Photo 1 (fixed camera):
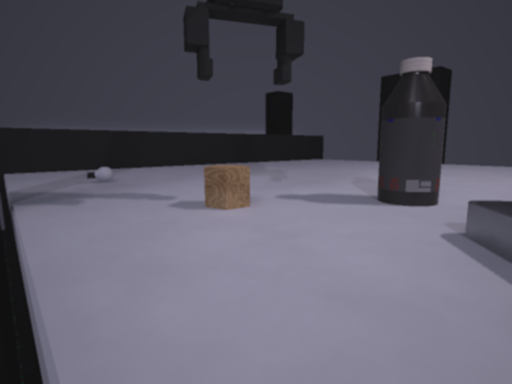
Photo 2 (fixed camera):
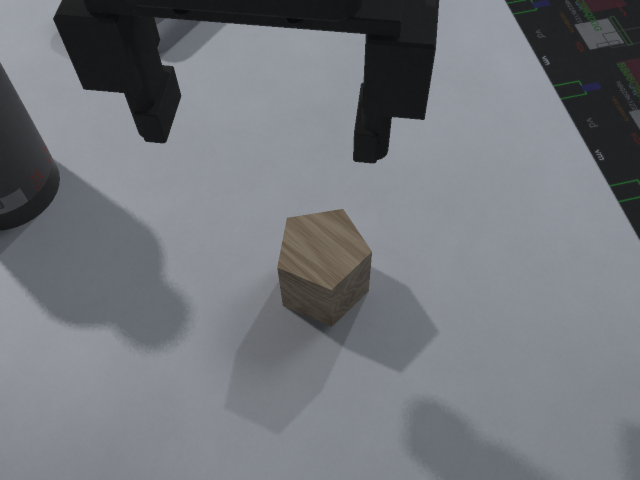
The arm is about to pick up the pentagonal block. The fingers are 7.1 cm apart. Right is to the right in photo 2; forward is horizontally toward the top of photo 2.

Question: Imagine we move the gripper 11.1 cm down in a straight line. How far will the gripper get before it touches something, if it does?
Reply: About 8.7 cm
